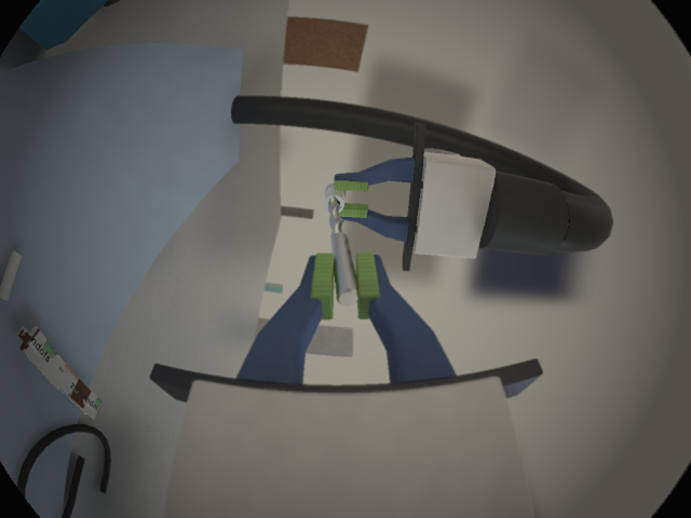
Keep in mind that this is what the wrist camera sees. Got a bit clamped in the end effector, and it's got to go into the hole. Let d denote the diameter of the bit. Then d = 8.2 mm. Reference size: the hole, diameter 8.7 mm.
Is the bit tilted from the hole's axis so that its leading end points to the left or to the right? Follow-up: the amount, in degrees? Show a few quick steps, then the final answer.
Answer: Leading end at (333, 201)
50 mm back along its center line: (339, 237)
If it were straight, that would be at (330, 236)
The difference has a component of 9.1 px to the right
At about 2.07 px/mm, that's 9.1 / 2.07 = 4.4 mm
Its rear end leans asin(4.4 / 50) = 5° that way, so its leading end points to the left
=> Left, 5°
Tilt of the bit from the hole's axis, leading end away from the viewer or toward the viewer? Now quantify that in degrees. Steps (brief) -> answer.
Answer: Leading end at (333, 201)
50 mm back along its center line: (339, 237)
If it were straight, that would be at (330, 236)
The difference has a component of 1.3 px away from the viewer
At about 1.83 px/mm, that's 1.3 / 1.83 = 0.7 mm
Its rear end leans asin(0.7 / 50) = 1° that way, so its leading end points toward the viewer
=> Toward, 1°
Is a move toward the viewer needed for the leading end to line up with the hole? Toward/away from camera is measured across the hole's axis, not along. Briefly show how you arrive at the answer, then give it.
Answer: Leading end at (333, 201), hole at (334, 204)
Gap along the axis ≈ 9.7 mm
Pushed straight in, it lands at (334, 196)
Its miss has a component of 8.1 px toward the viewer
Scale that way ≈ 1.33 px/mm
Offset = 8.1 / 1.33 = 6.1 mm
=> No
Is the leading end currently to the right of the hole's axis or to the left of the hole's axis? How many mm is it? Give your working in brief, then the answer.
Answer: Leading end at (333, 201), hole at (334, 204)
Gap along the axis ≈ 9.7 mm
Pushed straight in, it lands at (334, 196)
Its miss has a component of 0.8 px to the left
Scale that way ≈ 1.43 px/mm
Offset = 0.8 / 1.43 = 0.6 mm
=> Left, 0.6 mm
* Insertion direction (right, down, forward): [-0.01, -0.54, 0.84]
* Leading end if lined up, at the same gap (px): (333, 209)
